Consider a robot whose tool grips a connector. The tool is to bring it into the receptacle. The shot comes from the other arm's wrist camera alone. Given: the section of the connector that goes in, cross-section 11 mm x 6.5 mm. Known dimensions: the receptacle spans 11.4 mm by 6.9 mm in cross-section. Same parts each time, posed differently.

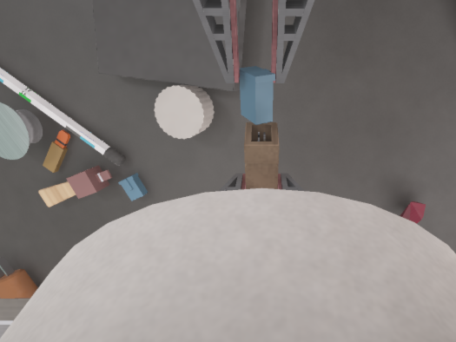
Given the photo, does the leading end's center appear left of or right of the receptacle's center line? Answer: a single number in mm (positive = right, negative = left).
-2
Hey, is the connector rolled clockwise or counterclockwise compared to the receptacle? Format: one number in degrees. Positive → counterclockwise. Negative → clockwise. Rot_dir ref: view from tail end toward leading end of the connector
+30
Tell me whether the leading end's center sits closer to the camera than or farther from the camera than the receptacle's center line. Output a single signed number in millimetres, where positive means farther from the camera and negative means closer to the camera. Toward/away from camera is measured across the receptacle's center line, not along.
+4
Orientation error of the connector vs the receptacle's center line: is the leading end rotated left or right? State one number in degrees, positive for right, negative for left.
0
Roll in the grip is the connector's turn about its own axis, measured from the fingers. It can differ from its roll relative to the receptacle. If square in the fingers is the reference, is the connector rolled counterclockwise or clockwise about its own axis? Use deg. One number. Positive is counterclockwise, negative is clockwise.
+30
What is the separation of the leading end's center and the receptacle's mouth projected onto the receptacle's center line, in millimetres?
3 mm

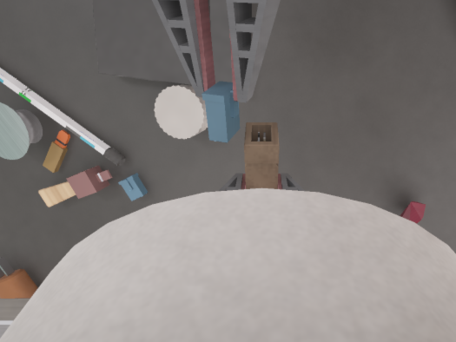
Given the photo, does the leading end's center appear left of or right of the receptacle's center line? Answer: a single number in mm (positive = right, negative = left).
-12
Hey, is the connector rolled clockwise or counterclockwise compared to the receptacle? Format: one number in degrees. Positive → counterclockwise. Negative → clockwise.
-18
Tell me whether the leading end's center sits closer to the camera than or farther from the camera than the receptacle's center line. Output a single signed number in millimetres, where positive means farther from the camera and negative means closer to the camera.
-1
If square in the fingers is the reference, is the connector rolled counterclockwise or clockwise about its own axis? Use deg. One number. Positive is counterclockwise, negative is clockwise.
0
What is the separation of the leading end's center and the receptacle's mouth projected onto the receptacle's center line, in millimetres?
0 mm

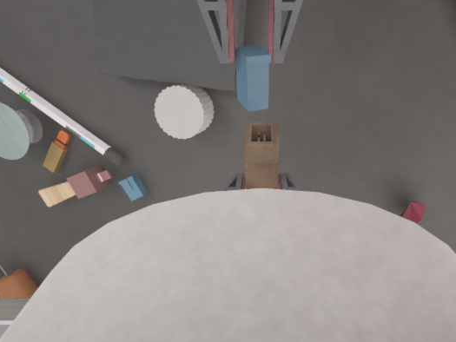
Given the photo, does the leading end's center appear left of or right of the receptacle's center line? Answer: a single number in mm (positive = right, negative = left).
-3
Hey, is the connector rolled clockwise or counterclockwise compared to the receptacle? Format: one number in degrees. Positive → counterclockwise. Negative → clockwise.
+20
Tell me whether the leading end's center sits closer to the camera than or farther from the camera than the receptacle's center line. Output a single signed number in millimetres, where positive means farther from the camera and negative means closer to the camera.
-3
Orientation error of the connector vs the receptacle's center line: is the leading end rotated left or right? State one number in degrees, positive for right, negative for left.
0
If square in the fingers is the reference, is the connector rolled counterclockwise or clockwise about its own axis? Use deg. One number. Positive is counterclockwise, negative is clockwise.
+20
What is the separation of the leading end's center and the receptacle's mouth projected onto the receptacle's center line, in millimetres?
11 mm

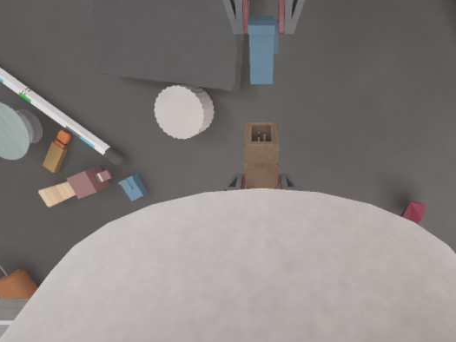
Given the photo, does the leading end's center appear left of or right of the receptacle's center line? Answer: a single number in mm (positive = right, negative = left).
0
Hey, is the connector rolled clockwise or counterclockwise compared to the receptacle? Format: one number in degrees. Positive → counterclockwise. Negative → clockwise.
0
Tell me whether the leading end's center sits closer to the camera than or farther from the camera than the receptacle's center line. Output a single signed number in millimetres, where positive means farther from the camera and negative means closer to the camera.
0
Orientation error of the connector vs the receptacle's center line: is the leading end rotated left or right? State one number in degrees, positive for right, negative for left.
0
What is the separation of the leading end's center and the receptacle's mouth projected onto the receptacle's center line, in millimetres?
19 mm

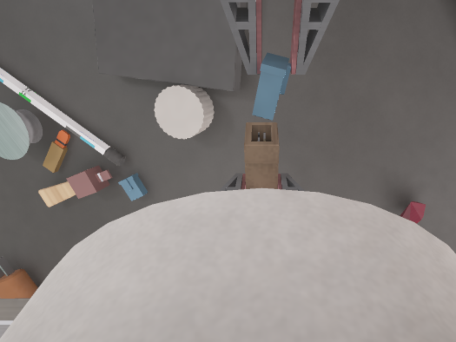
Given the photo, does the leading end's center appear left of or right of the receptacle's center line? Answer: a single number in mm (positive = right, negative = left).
+1
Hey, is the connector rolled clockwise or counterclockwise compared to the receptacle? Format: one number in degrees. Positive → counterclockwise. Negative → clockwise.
-8
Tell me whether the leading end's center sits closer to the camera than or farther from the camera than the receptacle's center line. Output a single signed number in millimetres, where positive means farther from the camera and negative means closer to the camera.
-2
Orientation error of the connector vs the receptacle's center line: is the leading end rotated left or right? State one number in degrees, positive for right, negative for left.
-12
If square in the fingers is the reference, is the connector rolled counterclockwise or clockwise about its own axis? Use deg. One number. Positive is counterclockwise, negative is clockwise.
-8
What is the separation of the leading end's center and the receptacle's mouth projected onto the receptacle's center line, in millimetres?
9 mm

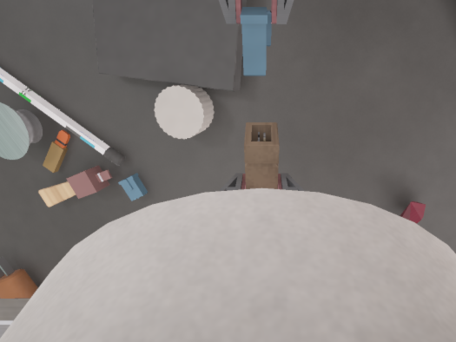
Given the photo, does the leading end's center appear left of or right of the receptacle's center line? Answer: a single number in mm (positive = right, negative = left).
-2
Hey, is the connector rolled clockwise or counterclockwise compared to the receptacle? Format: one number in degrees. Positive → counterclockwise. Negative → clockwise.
0
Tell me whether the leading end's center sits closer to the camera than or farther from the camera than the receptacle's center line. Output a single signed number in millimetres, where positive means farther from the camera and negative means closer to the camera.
+2
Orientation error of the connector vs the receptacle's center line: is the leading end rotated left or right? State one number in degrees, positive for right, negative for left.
0
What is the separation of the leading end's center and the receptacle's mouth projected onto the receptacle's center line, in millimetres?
21 mm

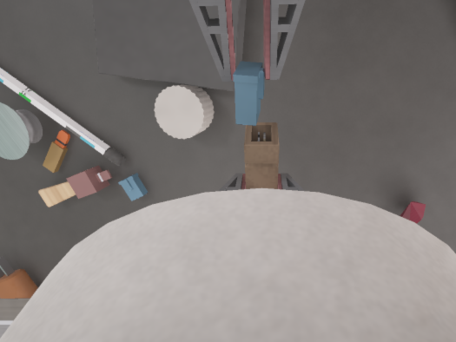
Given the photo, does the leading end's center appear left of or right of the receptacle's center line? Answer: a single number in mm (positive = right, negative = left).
-4
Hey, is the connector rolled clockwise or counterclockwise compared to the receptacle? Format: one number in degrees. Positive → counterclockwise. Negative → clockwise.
-7
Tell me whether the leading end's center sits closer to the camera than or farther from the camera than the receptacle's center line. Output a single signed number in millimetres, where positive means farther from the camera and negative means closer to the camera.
-1
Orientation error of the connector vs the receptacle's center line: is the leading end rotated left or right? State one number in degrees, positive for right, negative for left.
-2
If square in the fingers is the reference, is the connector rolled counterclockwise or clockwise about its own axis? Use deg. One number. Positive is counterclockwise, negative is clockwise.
-11
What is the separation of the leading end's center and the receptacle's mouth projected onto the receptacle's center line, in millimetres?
6 mm

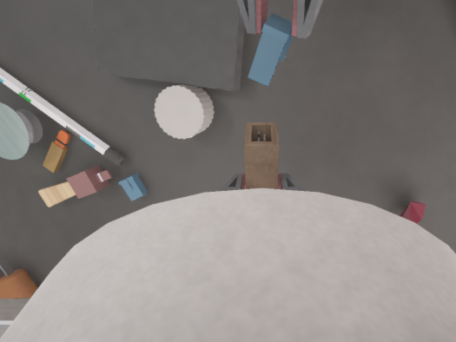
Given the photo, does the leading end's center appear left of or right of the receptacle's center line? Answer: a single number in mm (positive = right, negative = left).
0
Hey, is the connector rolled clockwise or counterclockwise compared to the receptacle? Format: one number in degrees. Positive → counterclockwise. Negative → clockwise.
-11
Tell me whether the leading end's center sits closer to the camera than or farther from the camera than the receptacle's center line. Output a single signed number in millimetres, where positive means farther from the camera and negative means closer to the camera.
+2
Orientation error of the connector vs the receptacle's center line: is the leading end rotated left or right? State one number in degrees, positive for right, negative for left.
-20
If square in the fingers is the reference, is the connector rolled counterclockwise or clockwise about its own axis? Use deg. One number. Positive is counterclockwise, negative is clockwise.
+9
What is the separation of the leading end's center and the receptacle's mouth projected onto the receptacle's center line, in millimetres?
19 mm
